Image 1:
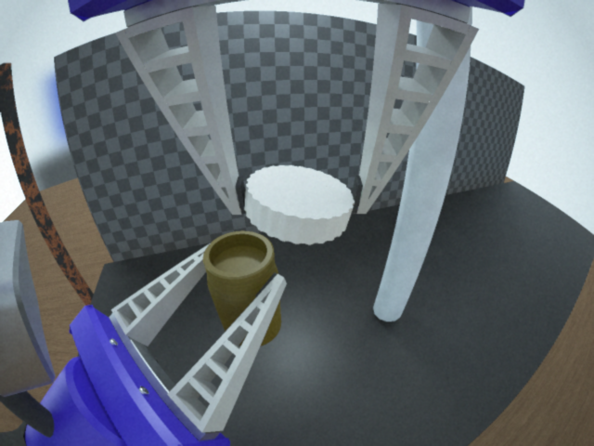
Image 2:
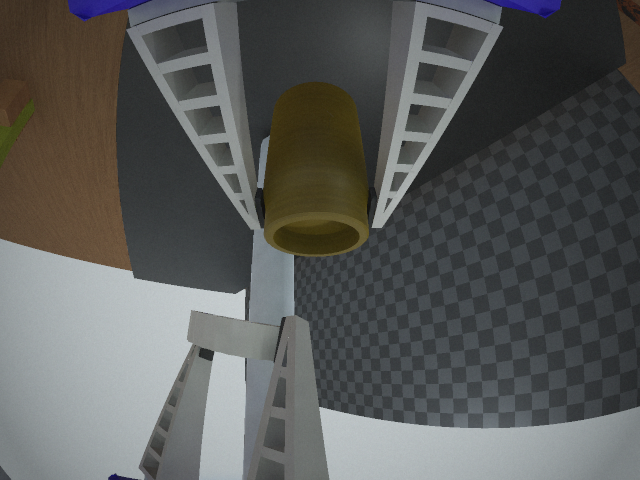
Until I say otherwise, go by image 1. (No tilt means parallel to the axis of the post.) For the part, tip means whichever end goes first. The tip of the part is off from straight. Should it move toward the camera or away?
toward
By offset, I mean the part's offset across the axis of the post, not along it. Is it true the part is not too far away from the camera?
Yes
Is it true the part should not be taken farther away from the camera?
No
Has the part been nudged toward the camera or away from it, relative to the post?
Toward it
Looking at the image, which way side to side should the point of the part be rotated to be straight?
Right
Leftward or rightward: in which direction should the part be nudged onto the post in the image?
Leftward
